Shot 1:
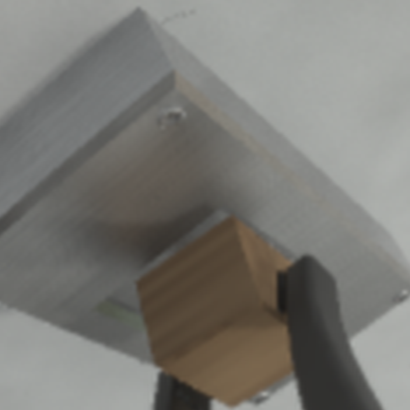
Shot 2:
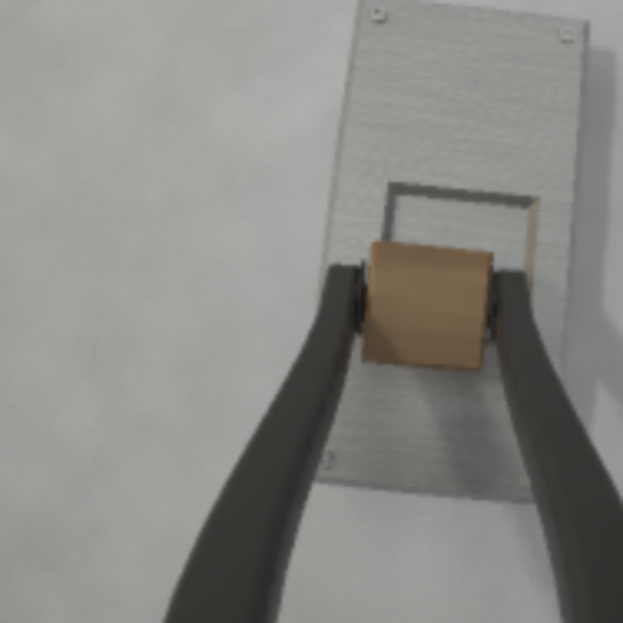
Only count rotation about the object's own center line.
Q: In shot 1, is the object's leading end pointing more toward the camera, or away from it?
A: away
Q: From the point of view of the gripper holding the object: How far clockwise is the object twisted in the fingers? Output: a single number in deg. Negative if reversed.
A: +4
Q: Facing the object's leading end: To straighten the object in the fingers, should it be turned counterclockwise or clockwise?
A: clockwise
